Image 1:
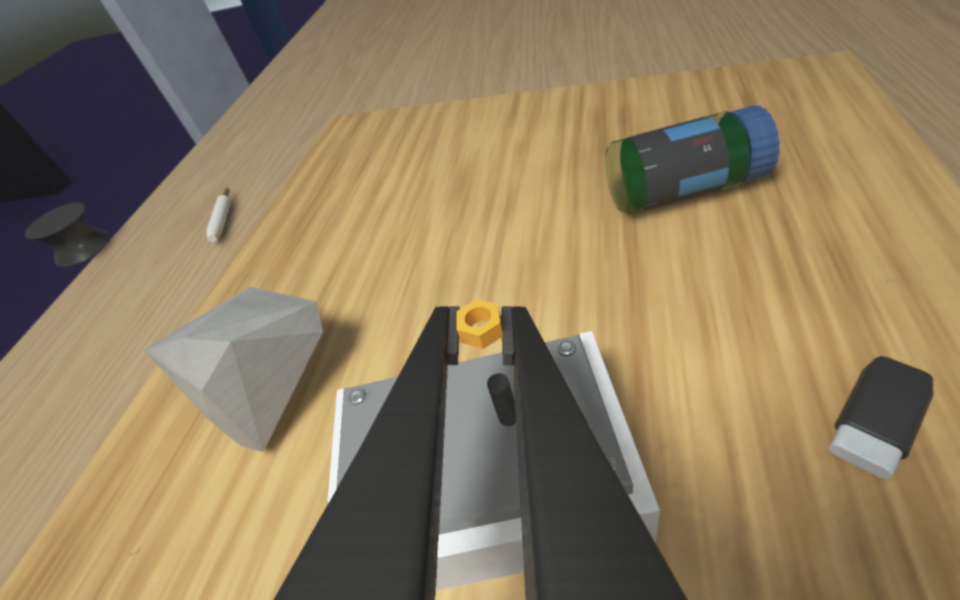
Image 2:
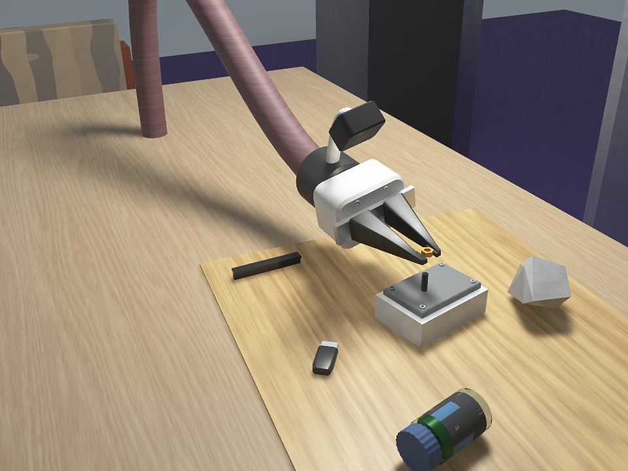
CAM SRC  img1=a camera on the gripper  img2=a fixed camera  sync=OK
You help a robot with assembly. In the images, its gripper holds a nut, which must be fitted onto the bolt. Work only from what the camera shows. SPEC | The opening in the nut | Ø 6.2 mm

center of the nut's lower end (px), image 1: (482, 331)
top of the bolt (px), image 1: (497, 381)
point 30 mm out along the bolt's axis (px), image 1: (473, 304)
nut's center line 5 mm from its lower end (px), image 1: (477, 317)
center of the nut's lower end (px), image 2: (427, 254)
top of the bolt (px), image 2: (425, 273)
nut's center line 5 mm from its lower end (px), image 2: (427, 250)
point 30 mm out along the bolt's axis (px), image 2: (427, 244)
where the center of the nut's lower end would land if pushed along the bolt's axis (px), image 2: (425, 273)
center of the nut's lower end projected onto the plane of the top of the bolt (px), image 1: (497, 379)
